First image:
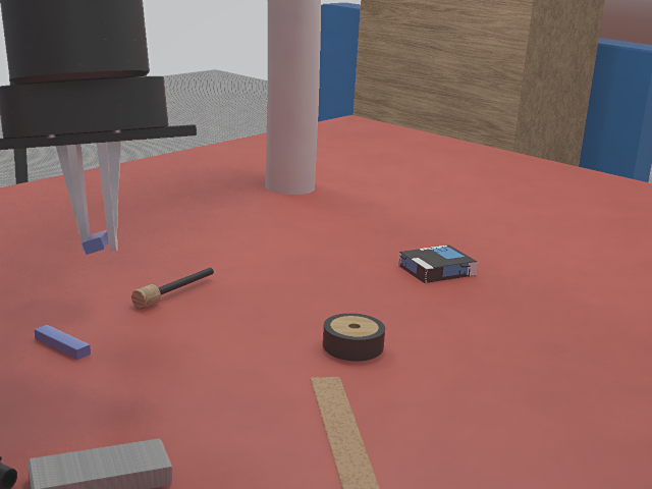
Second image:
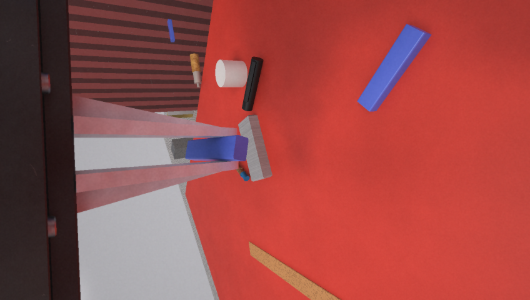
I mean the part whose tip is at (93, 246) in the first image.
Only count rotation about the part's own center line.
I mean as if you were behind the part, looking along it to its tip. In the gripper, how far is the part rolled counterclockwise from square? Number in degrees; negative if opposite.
-13

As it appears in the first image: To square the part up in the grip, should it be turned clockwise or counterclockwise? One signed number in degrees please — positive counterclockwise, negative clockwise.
-13

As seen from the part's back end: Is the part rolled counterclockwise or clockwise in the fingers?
clockwise
